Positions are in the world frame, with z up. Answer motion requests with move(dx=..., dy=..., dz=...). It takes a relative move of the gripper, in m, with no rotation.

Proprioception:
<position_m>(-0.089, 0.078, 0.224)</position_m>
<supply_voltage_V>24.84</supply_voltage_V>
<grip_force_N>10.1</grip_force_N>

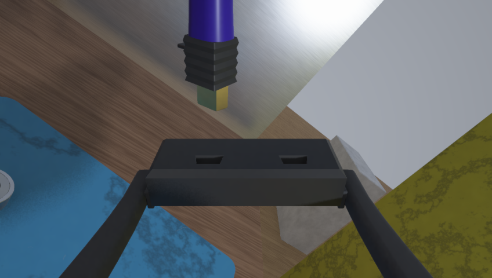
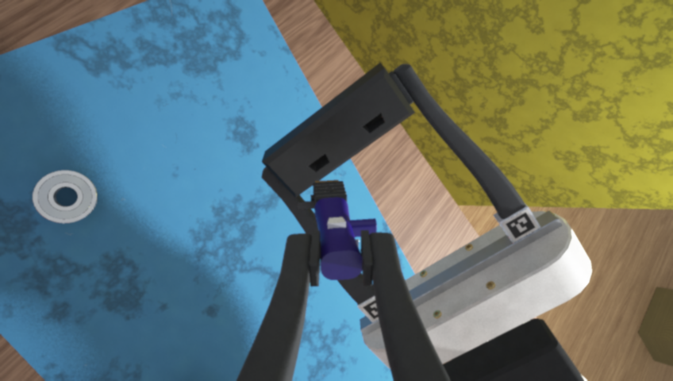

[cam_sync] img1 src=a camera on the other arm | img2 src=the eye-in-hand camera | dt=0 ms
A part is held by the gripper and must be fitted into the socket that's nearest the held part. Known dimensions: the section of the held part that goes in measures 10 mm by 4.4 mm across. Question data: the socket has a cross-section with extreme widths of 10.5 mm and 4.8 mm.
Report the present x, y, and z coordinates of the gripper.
(-0.089, 0.078, 0.224)
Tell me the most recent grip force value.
10.1 N
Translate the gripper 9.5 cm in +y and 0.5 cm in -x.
move(dx=-0.005, dy=0.095, dz=0.000)
